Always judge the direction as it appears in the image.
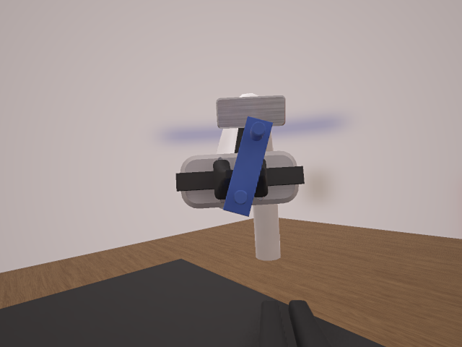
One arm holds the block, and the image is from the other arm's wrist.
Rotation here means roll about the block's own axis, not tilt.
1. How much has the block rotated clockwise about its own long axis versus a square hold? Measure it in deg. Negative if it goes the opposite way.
18
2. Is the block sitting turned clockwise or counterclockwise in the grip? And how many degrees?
18 degrees clockwise
